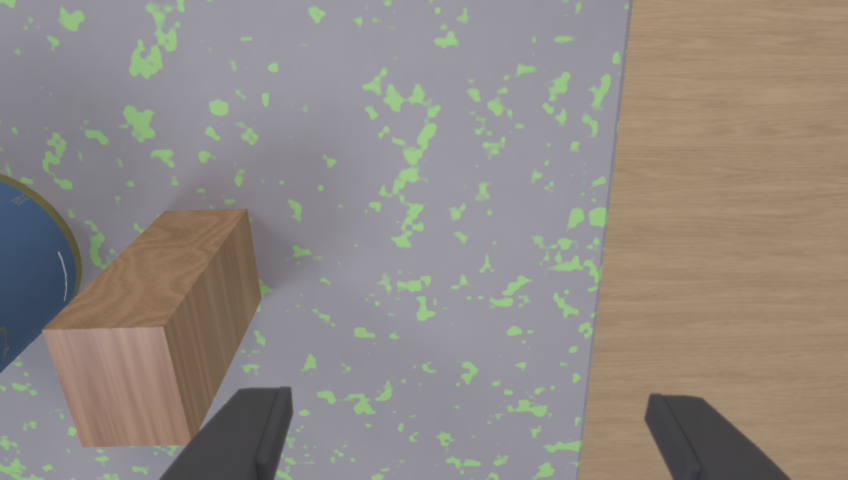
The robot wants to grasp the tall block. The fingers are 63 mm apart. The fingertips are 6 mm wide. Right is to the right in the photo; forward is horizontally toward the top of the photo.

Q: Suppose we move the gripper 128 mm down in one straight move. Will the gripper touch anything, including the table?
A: No
